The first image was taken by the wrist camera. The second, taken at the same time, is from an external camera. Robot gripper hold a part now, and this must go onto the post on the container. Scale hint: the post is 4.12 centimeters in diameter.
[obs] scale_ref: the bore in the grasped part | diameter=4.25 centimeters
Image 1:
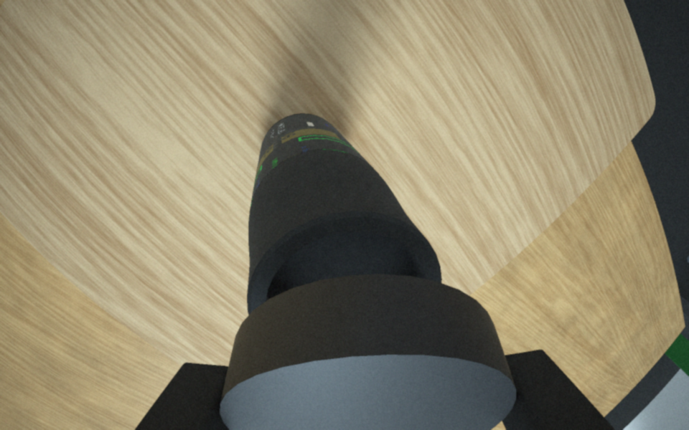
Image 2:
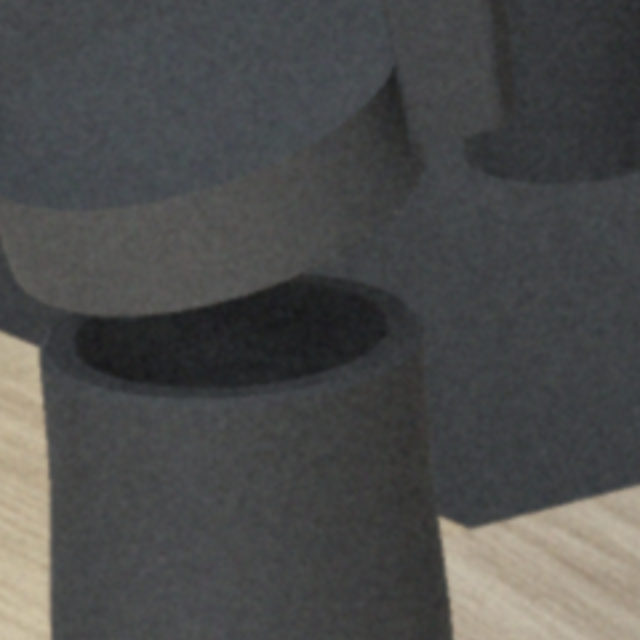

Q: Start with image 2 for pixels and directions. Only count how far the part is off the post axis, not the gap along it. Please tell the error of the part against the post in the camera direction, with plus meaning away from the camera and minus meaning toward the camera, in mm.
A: -1.6 mm
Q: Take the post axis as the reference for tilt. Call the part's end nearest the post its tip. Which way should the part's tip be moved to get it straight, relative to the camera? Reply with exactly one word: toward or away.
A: toward
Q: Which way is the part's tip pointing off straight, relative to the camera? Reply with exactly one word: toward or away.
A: away
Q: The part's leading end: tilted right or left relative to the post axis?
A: Right
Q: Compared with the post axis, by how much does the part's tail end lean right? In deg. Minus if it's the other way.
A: -12.4
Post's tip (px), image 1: (349,306)
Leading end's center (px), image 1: (366,364)
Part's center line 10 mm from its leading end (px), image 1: (368,416)
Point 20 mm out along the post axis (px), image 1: (373,379)
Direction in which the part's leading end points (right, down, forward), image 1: [-0.01, -0.57, 0.82]
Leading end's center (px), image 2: (218,201)
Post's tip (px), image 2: (230,331)
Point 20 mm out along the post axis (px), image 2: (218,151)
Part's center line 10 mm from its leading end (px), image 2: (191,117)
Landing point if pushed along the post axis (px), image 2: (227,337)
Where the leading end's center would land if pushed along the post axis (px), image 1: (349,312)
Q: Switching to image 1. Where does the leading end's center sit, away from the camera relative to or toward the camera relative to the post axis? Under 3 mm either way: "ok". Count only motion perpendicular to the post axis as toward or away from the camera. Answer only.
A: ok
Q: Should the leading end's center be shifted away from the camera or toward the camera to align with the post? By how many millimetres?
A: Toward, 1.6 mm
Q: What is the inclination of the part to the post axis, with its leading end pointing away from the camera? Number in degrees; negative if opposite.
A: -9.0
